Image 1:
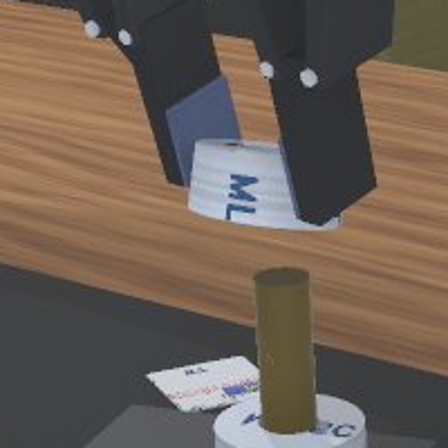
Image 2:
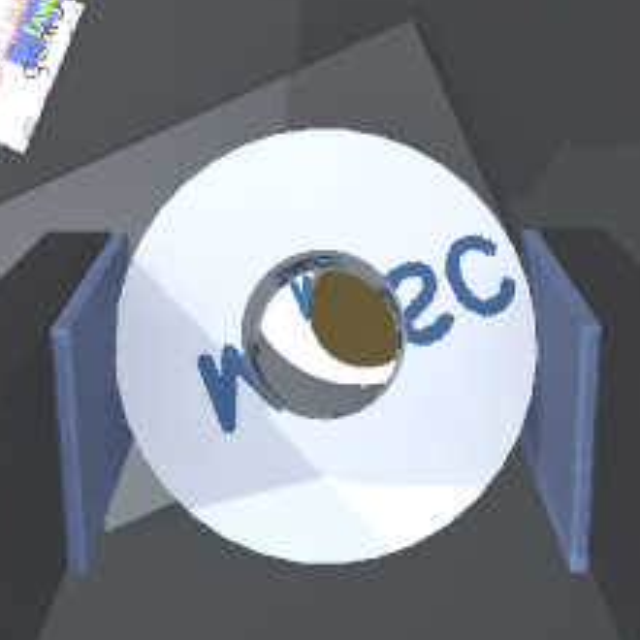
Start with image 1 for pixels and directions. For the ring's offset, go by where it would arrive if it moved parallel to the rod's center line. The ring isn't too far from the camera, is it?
Yes, it is.
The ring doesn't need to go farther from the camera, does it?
No, it doesn't.
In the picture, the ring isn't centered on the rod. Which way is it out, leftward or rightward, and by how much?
Leftward, 4.0 mm
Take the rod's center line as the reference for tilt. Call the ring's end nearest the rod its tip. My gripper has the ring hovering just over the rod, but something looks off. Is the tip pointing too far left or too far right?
Too far left.
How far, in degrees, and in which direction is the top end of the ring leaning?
10° to the right
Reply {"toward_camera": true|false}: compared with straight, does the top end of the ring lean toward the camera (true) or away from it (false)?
{"toward_camera": false}
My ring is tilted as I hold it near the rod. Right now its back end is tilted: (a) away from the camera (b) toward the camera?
a
